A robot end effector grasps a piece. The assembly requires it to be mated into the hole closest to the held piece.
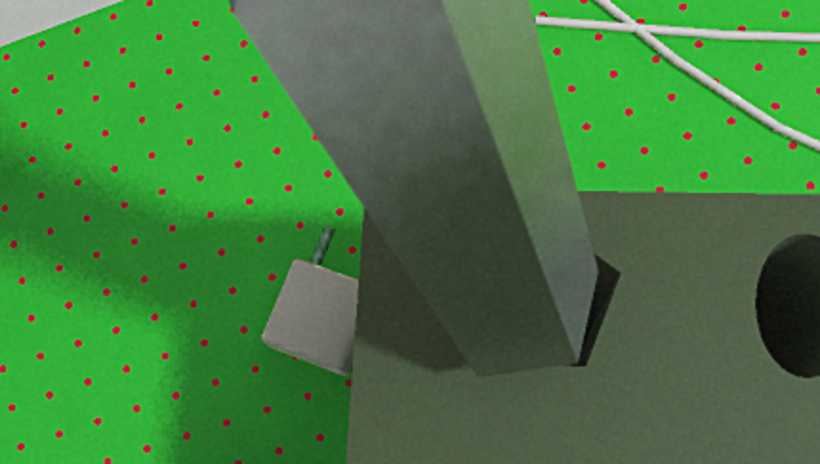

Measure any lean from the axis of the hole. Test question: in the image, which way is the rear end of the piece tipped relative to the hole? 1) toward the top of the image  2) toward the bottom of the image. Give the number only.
1
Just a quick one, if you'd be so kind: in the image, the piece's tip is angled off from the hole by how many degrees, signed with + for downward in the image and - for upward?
+10°
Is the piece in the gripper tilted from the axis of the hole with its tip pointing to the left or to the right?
Right
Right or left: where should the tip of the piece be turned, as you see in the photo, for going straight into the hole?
left
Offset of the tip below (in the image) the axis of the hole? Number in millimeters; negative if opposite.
6.2
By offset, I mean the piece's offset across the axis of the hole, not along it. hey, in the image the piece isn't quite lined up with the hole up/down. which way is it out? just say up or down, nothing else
down
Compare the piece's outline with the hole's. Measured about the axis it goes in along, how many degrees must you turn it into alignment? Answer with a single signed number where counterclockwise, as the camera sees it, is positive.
-8 degrees
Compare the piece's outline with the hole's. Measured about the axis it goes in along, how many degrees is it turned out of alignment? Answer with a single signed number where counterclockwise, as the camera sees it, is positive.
+8 degrees
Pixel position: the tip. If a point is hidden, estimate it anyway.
[521, 310]
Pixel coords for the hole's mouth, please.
[536, 296]
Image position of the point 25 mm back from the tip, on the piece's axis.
[501, 267]
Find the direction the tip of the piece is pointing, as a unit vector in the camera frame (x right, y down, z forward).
[0.36, 0.32, 0.87]
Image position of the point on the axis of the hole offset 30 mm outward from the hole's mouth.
[544, 262]
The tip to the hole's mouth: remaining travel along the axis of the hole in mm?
Unclear when looking along the axis: probably 0 to 23 mm. A side view would help.
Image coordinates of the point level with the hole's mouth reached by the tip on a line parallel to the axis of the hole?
[519, 320]
